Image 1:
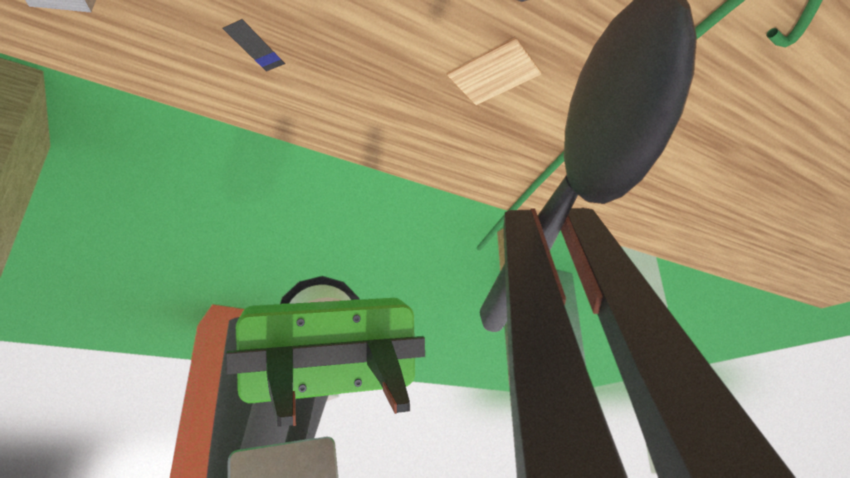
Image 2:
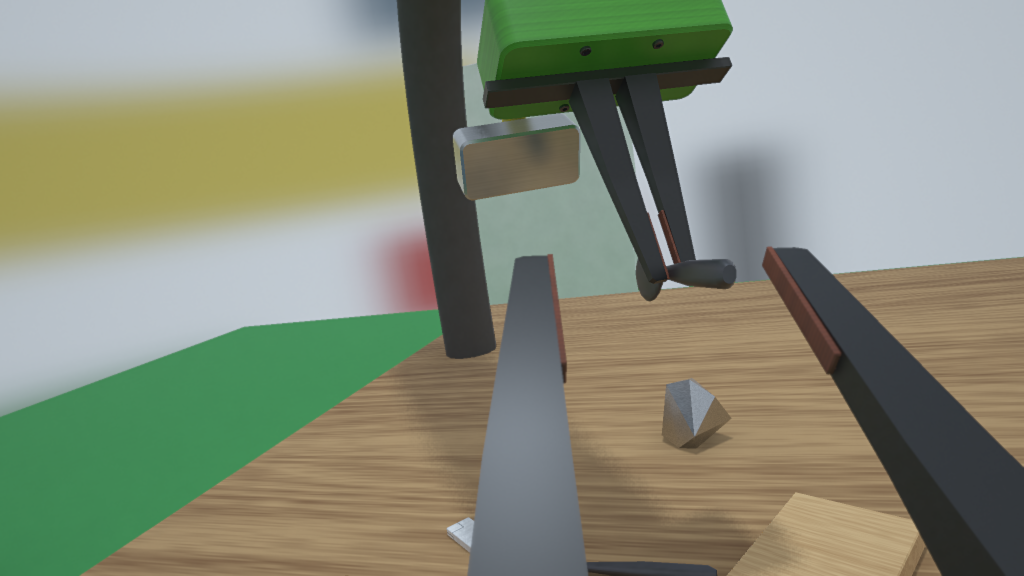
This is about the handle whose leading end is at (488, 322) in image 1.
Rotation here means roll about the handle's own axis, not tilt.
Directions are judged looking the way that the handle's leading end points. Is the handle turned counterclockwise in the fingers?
Yes

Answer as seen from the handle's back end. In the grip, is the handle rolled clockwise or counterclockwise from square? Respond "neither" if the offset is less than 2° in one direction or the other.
Counterclockwise

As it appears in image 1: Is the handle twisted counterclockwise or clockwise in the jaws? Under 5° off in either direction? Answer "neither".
Counterclockwise
